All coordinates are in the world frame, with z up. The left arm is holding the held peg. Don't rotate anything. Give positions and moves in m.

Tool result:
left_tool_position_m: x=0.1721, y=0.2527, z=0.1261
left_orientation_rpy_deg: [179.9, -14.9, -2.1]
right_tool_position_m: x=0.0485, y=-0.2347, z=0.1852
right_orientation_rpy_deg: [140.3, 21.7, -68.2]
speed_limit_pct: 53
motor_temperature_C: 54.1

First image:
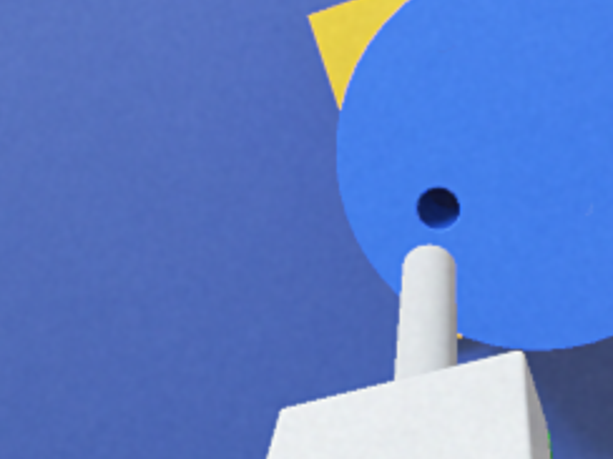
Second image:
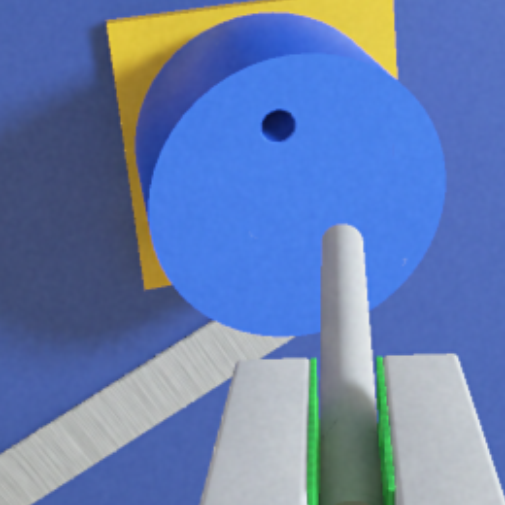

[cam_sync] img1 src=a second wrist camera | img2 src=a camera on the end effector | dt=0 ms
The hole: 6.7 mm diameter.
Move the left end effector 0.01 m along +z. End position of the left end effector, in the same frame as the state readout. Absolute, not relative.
x=0.1721, y=0.2527, z=0.1361
